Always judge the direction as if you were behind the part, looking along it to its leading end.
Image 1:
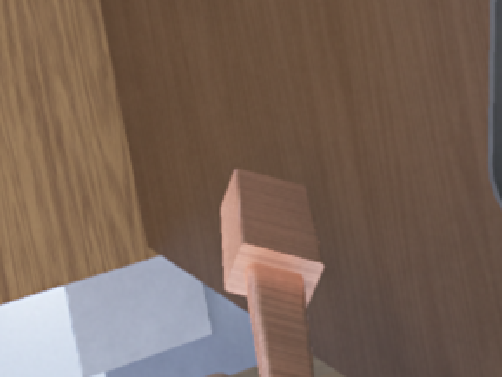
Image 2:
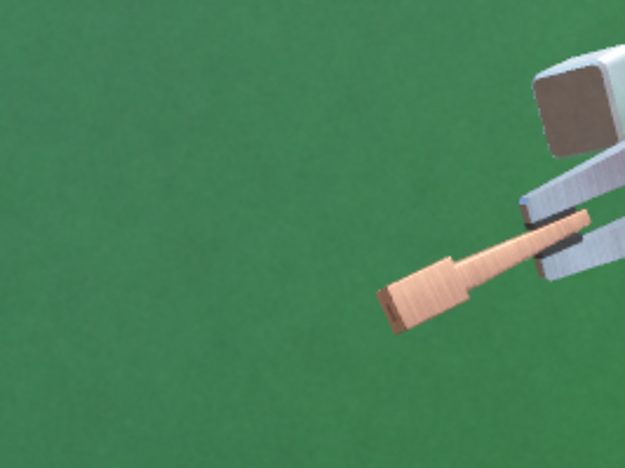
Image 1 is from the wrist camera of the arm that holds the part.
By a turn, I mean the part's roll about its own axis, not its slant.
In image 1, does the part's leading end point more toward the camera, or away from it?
Away

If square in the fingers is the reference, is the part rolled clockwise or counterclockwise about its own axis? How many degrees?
16° clockwise

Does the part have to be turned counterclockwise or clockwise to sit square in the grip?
Counterclockwise
